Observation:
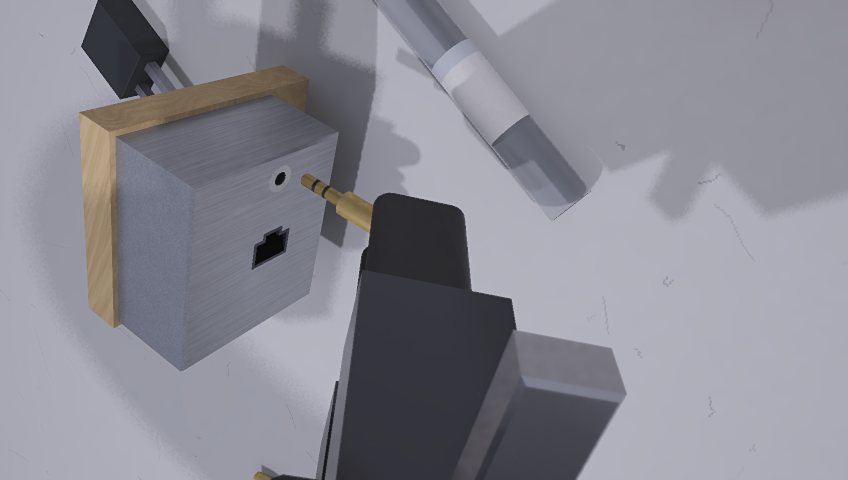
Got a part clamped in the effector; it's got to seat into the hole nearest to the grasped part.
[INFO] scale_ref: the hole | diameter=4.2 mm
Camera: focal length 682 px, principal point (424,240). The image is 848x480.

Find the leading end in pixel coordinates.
(303,178)
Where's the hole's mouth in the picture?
(280,178)
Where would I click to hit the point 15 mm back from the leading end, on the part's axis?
(347,204)
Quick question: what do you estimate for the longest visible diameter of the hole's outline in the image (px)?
15
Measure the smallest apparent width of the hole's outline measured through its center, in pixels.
9
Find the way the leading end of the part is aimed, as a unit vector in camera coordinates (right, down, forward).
[-0.81, -0.48, 0.34]
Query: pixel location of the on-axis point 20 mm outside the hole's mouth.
(335,212)
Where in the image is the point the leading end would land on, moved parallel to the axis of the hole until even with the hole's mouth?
(281,165)
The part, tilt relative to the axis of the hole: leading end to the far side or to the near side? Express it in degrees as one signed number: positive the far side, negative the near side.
-1.0
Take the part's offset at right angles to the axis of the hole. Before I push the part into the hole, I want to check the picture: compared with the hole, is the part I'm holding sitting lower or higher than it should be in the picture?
higher
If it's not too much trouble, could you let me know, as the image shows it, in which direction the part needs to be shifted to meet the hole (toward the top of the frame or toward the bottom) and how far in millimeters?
Toward the bottom of the frame, 3.4 mm
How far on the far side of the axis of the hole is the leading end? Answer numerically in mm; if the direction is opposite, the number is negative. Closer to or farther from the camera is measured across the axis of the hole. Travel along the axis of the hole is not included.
-2.7
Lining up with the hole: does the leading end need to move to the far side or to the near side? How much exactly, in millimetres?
2.7 mm to the far side
